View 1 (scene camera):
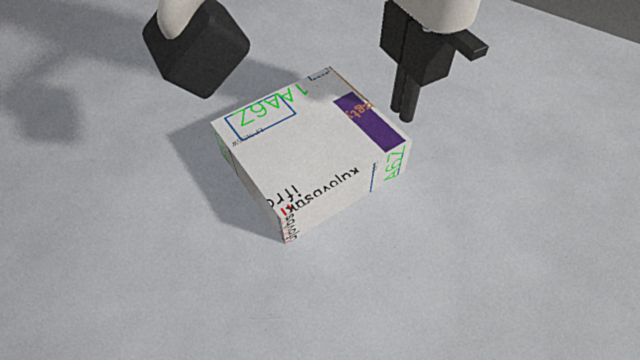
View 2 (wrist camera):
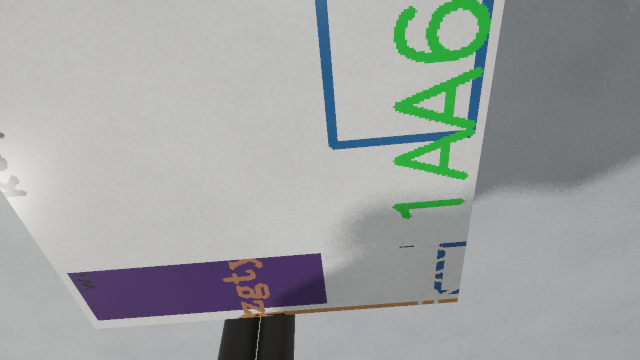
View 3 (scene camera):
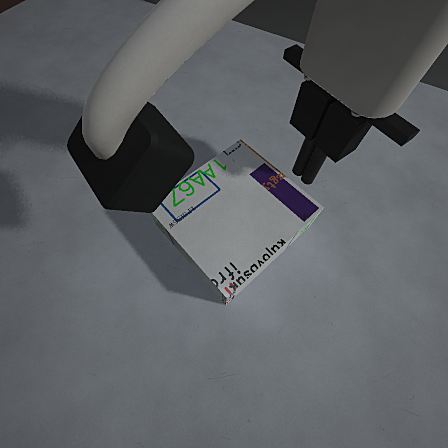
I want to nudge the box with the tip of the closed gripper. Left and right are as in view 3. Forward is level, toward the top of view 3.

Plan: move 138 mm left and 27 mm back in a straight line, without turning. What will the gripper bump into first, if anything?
The box
